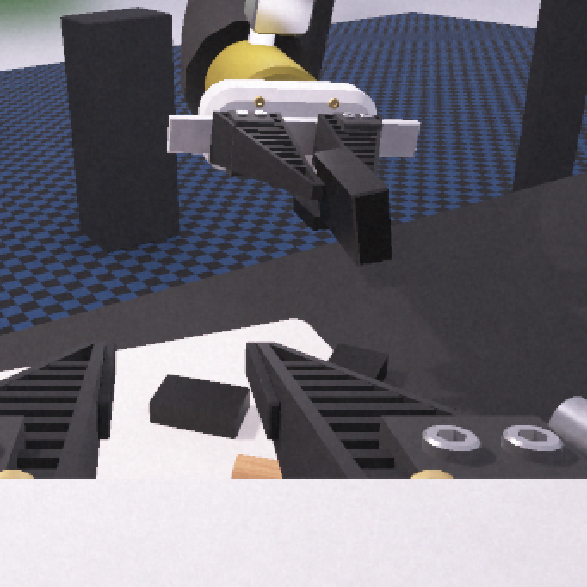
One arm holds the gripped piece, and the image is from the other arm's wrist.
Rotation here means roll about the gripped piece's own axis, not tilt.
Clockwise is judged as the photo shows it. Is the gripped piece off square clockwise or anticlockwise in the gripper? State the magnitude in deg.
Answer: Anticlockwise, 13.9°
